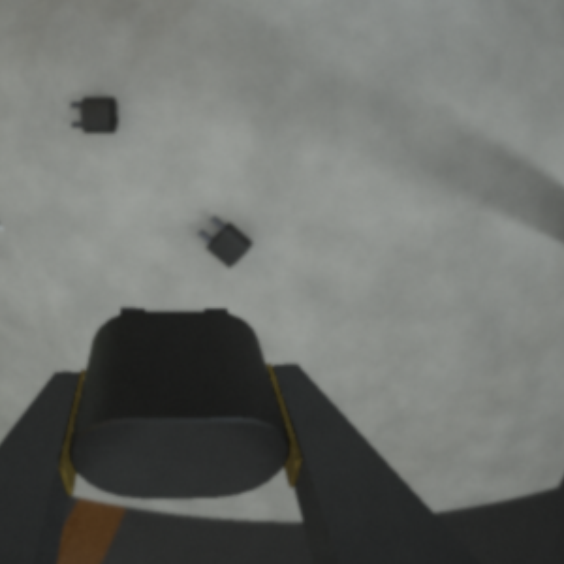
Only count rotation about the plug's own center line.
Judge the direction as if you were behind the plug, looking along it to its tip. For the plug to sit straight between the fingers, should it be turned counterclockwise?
yes
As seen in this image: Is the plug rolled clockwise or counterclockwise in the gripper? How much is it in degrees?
clockwise, 3 degrees
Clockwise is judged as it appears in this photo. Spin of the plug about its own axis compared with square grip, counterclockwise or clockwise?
clockwise
